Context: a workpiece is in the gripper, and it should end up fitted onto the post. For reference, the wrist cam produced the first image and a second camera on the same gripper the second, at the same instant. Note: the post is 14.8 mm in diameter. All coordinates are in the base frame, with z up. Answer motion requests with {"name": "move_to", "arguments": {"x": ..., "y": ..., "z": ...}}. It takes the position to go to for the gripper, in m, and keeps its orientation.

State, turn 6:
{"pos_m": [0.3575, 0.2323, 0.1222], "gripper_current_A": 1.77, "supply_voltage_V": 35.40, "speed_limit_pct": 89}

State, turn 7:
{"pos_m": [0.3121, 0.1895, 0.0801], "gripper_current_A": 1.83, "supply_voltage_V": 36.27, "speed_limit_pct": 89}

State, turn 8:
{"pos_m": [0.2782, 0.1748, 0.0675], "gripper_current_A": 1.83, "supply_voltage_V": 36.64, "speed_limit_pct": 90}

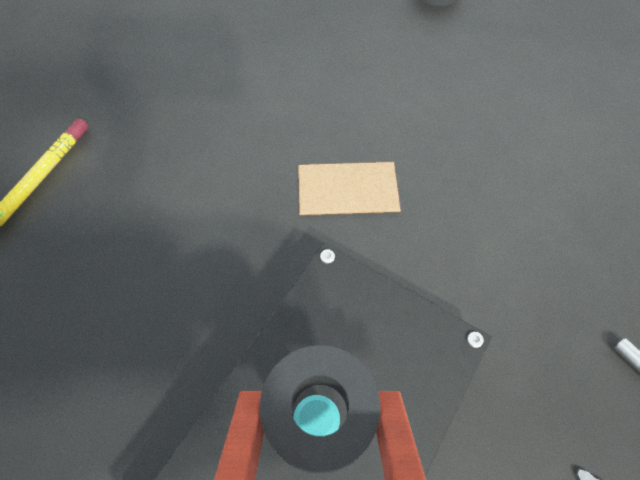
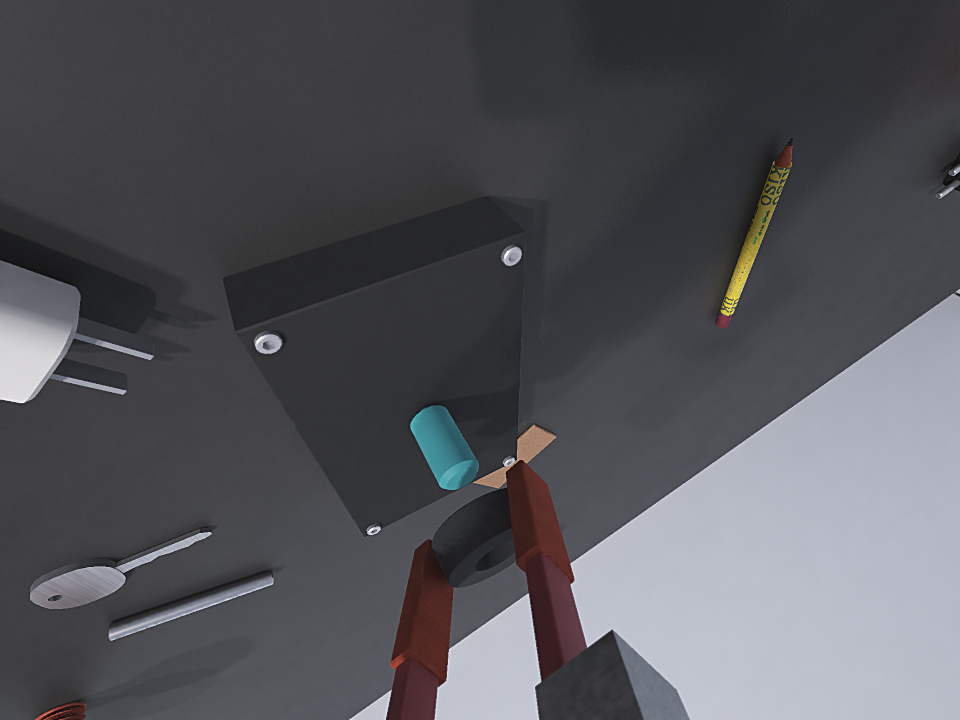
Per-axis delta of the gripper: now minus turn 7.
[-0.0339, -0.0147, -0.0126]
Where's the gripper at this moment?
[0.2782, 0.1748, 0.0675]
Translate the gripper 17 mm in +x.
{"name": "move_to", "arguments": {"x": 0.2952, "y": 0.1748, "z": 0.0675}}
